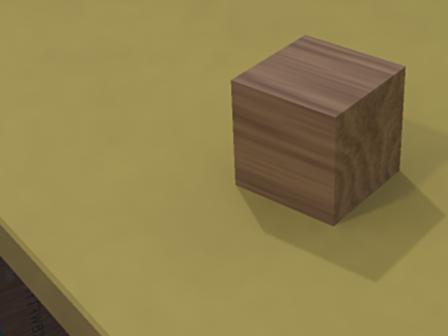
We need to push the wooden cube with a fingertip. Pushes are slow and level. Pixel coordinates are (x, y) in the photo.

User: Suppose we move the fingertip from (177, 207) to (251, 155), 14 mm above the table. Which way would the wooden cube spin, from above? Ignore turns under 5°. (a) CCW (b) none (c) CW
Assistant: c
